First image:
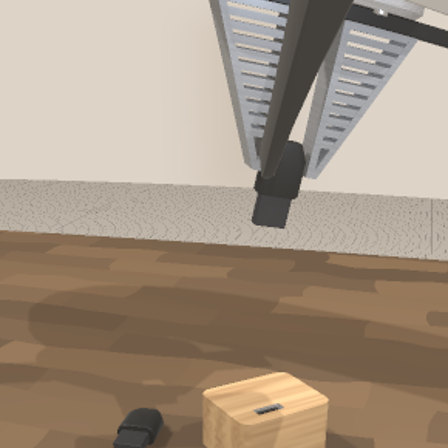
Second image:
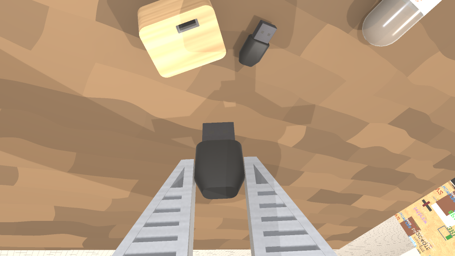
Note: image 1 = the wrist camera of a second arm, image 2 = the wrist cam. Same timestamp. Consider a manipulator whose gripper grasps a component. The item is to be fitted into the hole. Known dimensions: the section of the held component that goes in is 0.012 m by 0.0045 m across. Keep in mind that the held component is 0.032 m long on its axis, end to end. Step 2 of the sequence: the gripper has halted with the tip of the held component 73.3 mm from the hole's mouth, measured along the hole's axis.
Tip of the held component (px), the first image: [267, 225]
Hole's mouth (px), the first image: [268, 409]
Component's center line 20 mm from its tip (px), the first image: [280, 172]
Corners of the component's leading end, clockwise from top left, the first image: [250, 221], [280, 225], [284, 229], [254, 225]
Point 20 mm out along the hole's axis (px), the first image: [270, 362]
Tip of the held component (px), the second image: [218, 126]
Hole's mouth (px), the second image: [187, 26]
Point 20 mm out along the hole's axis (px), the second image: [193, 46]
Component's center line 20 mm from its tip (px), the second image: [219, 164]
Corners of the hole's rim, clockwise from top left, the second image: [175, 26], [196, 18], [199, 26], [178, 33]
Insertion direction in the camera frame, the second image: [-0.23, -0.72, 0.65]
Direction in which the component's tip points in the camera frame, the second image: [-0.04, -0.66, 0.75]
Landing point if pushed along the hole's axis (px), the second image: [190, 31]
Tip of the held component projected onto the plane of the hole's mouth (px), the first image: [263, 405]
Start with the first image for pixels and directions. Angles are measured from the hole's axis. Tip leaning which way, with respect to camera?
Away from the camera.
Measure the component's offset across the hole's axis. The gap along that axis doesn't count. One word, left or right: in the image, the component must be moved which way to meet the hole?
right
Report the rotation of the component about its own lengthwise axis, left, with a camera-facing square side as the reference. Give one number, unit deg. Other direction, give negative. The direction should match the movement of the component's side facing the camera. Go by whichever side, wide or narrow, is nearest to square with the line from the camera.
-23
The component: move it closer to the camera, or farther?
Closer
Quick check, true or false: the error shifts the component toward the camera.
False
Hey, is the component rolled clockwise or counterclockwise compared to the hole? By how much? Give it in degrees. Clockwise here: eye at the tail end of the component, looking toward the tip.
14 degrees clockwise
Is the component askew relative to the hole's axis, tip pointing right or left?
Left
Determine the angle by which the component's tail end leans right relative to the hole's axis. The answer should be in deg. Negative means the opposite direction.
13
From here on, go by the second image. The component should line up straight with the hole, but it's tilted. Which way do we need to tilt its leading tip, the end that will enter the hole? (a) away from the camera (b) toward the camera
b
